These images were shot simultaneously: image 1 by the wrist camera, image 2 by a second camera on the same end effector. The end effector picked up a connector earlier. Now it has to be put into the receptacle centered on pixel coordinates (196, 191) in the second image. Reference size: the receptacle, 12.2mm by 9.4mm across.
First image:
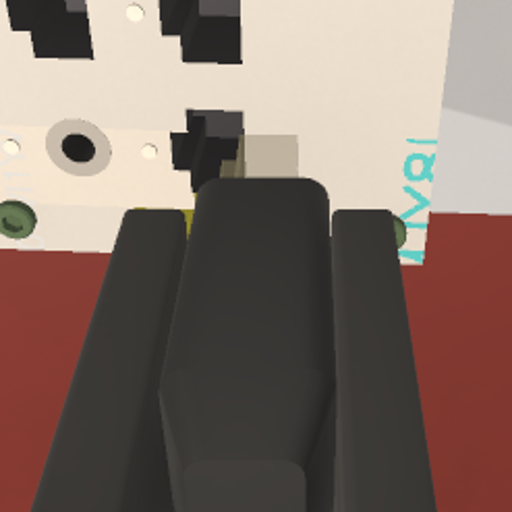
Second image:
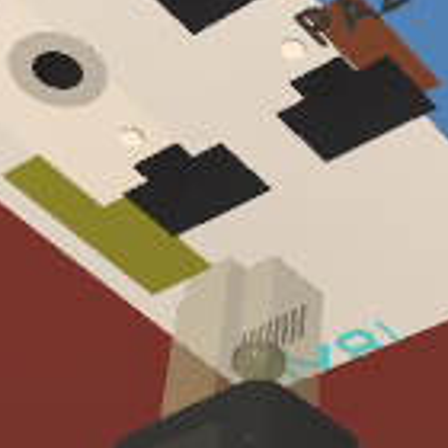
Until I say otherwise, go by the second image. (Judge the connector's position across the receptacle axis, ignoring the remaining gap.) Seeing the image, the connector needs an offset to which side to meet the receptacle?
The left
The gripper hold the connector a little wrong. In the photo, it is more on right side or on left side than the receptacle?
Right side
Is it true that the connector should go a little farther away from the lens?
No
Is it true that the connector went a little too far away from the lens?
Yes
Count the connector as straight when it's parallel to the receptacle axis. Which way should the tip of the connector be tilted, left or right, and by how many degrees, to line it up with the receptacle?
Right, 3 degrees
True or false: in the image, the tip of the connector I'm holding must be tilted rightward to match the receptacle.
True
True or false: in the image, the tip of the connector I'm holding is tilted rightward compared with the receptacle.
False
